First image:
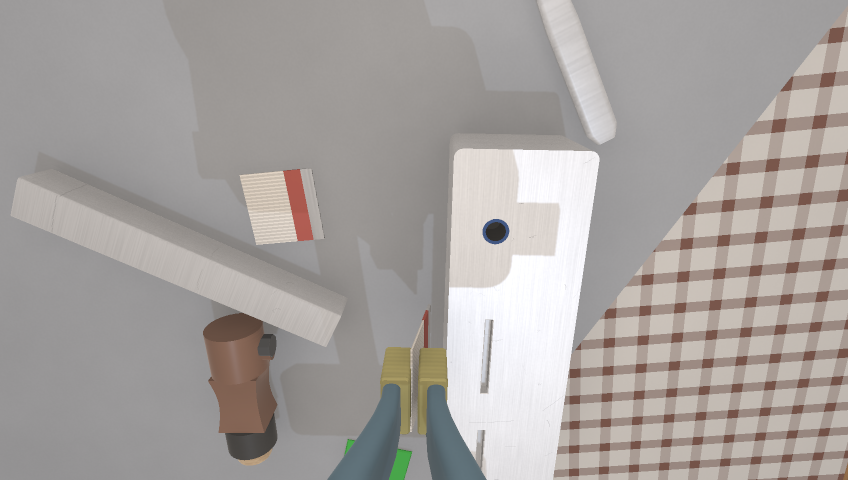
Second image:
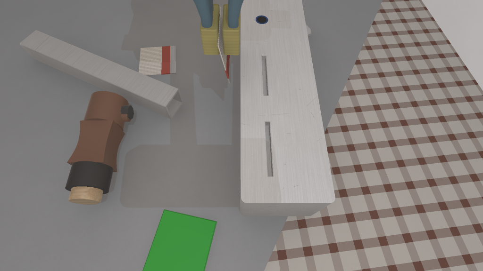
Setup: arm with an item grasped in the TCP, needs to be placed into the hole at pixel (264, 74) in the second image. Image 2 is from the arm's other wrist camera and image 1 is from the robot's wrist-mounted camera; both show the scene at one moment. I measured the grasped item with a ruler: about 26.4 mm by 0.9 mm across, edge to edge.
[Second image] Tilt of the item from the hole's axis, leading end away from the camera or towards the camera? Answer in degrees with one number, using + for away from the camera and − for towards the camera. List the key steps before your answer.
Leading end at (230, 64)
20 mm back along its center line: (222, 35)
If it were straight, that would be at (229, 35)
The difference has a component of 0.1 px away from the camera
At about 1.49 px/mm, that's 0.1 / 1.49 = 0.1 mm
Its tail end leans asin(0.1 / 20) = 0° that way
Answer: 0

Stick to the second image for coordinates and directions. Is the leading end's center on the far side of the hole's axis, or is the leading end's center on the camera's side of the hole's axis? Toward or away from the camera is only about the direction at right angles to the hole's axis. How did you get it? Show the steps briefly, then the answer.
The second image: leading end at (230, 64), hole at (264, 74)
The first image: leading end at (428, 341), hole at (486, 358)
Let g be the gap along the axis, d the offset away from the second image's camera, and s the offset to the right in the second image
s ≈ -19.2 mm
In the second image it looks 2.5 mm out along the axis: 0.66 g + 0.75 d + 0.08 s = 2.5
In the first image it looks -8.0 mm out along the axis: 0.57 g - 0.79 d + 0.22 s = -8.0
Solving: g = 0.4 mm, d = 5.1 mm
Answer: Far side

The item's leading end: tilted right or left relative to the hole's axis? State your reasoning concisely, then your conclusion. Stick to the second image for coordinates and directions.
Leading end at (230, 64)
20 mm back along its center line: (222, 35)
If it were straight, that would be at (229, 35)
The difference has a component of 7.2 px left
At about 2.09 px/mm, that's 7.2 / 2.09 = 3.4 mm
Its tail end leans asin(3.4 / 20) = 10° that way, so its leading end points right
Answer: Right
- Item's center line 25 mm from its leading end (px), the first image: (411, 390)
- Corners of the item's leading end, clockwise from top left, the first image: (428, 304), (430, 305), (429, 375), (426, 375)
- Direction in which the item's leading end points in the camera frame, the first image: [0.18, -0.32, 0.93]
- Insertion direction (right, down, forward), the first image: [0.01, -0.34, 0.94]
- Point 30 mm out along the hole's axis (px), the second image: (271, 28)
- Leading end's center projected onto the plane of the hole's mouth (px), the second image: (230, 65)
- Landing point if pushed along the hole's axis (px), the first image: (428, 340)
